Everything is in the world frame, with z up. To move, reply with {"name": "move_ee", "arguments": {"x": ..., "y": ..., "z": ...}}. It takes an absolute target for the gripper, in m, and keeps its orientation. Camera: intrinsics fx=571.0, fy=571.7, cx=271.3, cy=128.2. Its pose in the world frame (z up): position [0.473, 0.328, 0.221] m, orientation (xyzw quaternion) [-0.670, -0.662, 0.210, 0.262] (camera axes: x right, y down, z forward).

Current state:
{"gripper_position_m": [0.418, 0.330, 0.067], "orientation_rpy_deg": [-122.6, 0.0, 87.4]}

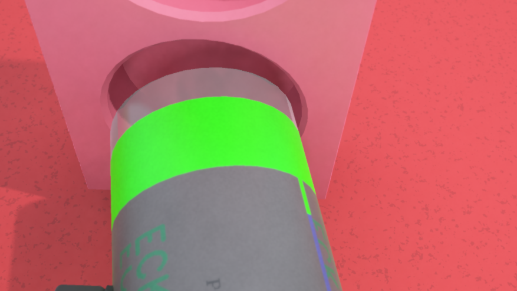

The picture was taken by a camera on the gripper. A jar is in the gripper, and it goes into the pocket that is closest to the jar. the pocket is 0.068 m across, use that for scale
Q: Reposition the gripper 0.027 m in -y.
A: {"name": "move_ee", "arguments": {"x": 0.418, "y": 0.303, "z": 0.067}}
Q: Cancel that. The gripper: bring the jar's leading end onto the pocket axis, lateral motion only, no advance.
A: {"name": "move_ee", "arguments": {"x": 0.418, "y": 0.330, "z": 0.063}}
